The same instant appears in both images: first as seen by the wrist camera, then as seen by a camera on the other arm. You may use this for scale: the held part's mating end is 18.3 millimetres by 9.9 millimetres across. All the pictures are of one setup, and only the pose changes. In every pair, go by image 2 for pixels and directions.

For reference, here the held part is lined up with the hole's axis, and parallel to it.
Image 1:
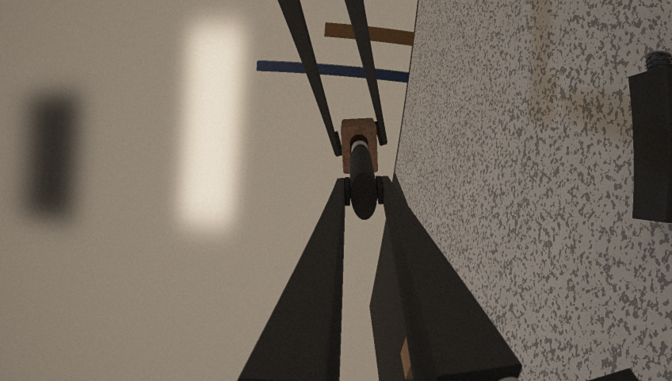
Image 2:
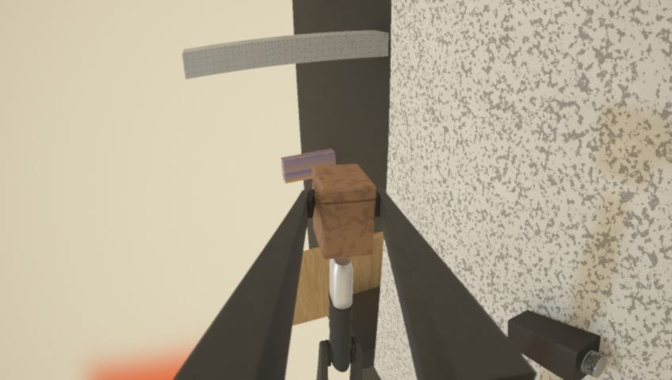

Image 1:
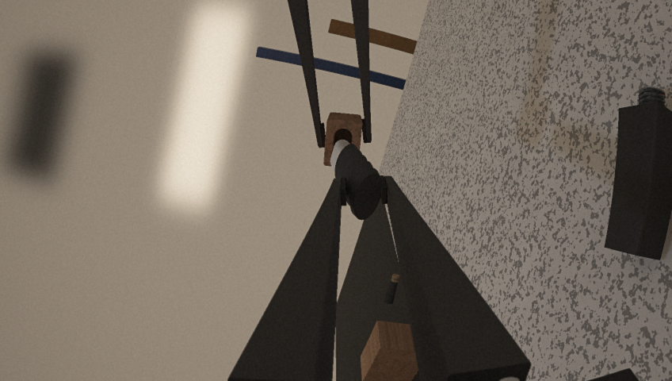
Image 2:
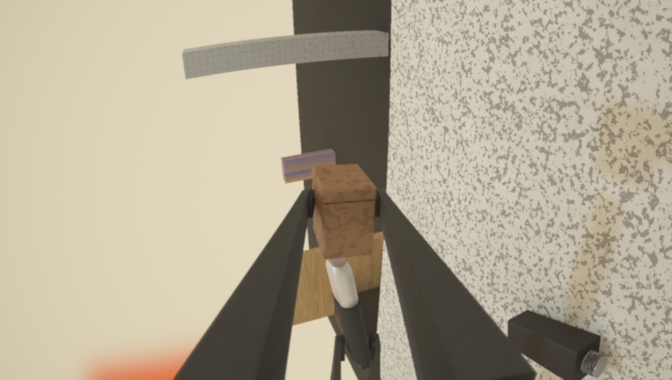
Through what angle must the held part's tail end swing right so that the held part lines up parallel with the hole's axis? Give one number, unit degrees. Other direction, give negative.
-11.0
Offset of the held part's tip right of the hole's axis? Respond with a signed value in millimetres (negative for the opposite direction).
-2
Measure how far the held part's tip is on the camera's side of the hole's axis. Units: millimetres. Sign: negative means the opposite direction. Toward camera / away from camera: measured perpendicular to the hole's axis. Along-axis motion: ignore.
-2
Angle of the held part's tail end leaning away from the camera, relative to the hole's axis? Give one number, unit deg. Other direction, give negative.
2.5
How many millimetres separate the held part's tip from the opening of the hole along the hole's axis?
12 mm

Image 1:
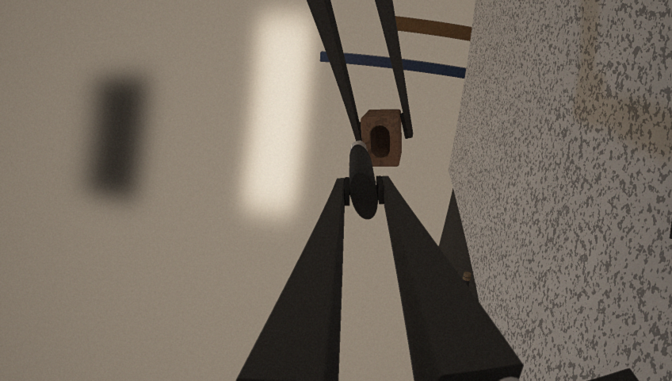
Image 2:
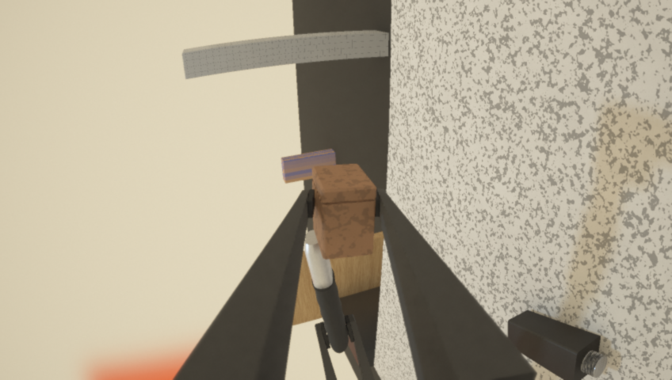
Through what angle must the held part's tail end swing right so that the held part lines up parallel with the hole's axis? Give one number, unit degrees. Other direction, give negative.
-10.4
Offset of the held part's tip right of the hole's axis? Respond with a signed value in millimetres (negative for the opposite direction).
-13
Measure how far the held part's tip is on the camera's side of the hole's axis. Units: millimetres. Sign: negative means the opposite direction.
-5
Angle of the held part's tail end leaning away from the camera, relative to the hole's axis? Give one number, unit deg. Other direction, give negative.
1.4
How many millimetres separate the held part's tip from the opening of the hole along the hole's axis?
1 mm

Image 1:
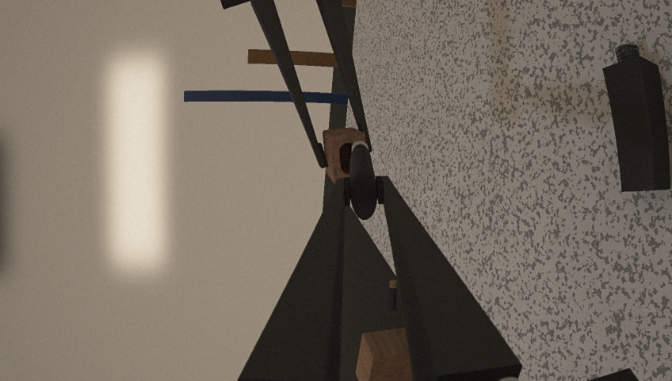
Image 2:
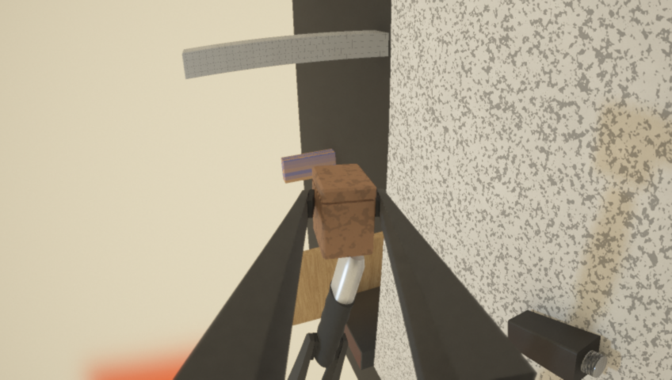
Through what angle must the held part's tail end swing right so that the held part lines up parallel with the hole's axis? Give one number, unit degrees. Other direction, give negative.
12.9
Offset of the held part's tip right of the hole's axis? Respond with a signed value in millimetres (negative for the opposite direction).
6
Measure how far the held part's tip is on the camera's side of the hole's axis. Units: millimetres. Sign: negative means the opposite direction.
2
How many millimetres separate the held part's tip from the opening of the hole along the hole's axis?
5 mm

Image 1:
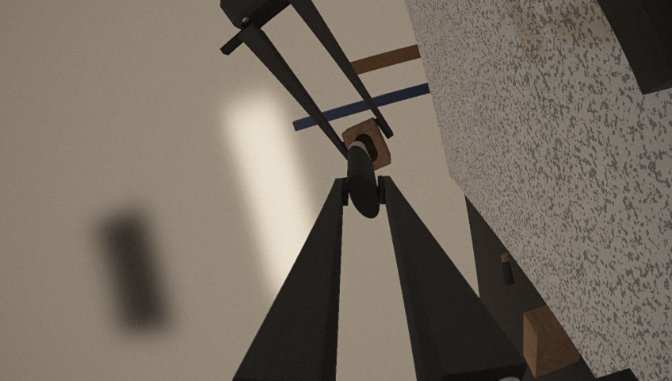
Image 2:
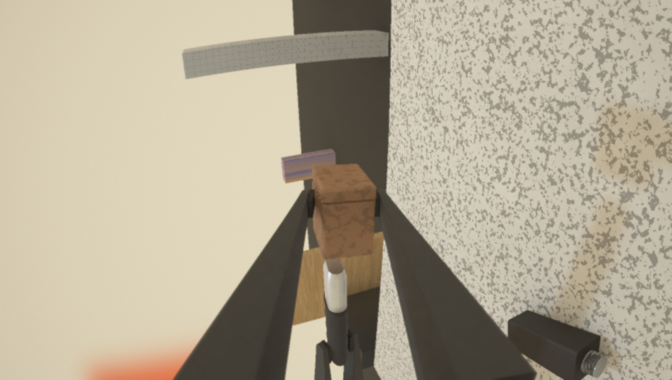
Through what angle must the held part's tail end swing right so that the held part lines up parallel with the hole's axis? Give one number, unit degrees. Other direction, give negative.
-1.4
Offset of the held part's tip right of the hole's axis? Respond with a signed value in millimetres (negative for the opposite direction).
-3
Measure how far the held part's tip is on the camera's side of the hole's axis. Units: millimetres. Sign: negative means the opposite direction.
1
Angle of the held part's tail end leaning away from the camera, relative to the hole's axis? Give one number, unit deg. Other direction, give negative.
7.2
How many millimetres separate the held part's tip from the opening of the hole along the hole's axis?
13 mm
